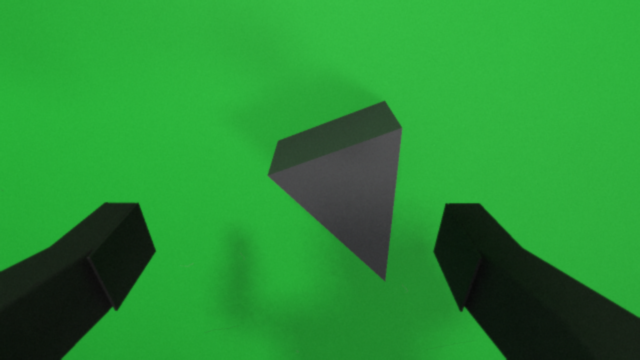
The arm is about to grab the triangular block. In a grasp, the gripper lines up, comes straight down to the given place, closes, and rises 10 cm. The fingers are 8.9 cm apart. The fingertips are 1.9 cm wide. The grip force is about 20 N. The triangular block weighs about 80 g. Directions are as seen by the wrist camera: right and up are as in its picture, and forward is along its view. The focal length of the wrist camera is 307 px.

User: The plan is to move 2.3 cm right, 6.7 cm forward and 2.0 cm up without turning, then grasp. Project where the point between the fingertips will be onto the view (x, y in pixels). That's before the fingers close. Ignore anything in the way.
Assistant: [347, 170]

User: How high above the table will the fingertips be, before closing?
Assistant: 0.9 cm

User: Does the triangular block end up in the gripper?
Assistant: Yes.

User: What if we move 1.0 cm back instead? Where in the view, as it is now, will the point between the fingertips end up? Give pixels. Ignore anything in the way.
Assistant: [290, 233]

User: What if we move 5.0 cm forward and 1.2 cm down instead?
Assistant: [302, 235]

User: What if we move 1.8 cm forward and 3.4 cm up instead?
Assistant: [297, 126]
